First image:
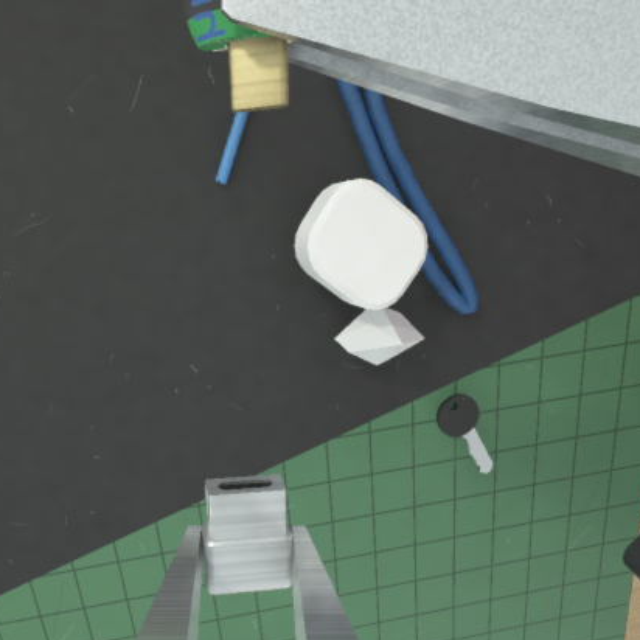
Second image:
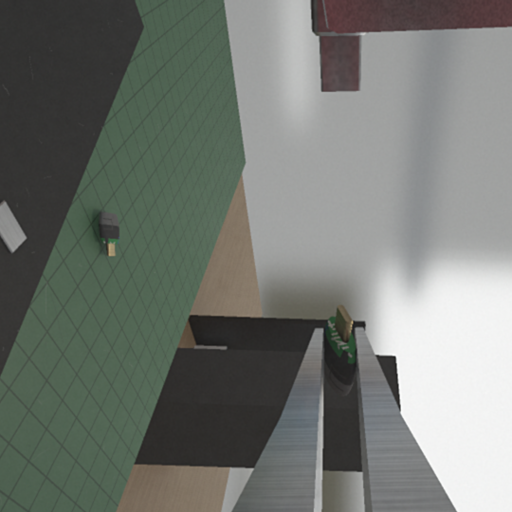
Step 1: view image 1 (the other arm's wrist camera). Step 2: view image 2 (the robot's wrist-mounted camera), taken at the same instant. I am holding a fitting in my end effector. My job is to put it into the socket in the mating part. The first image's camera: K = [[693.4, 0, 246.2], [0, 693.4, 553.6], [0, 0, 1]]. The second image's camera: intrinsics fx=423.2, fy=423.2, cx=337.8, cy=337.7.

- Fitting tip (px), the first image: (259,108)
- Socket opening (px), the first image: (245,484)
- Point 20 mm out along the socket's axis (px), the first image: (242,393)
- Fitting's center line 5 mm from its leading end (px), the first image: (258,73)
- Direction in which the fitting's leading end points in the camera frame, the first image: [0.05, 0.93, 0.36]
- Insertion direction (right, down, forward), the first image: [0.02, 0.88, 0.47]
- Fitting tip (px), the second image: (344,313)
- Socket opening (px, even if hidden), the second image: (340,83)
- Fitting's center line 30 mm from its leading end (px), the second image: (335,371)
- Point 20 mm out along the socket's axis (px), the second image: (341,166)
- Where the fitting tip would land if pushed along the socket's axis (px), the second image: (342,87)
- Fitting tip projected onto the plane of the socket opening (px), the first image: (263,484)
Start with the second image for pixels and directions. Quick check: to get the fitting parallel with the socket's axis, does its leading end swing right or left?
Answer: Left
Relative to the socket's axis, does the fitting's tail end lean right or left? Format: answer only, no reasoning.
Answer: Left
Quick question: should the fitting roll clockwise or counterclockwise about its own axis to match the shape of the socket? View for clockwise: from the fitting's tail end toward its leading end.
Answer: Counterclockwise
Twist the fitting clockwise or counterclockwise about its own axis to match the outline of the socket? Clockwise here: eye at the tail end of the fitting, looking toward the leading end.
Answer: Counterclockwise
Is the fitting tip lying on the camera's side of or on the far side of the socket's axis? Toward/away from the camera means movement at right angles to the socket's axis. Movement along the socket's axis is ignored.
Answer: Camera's side
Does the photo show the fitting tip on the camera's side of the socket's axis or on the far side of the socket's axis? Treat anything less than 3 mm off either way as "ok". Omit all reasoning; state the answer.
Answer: Camera's side
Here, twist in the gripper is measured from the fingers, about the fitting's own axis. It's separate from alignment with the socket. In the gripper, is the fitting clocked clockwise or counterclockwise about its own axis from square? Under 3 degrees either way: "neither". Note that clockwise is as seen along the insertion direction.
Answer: Clockwise
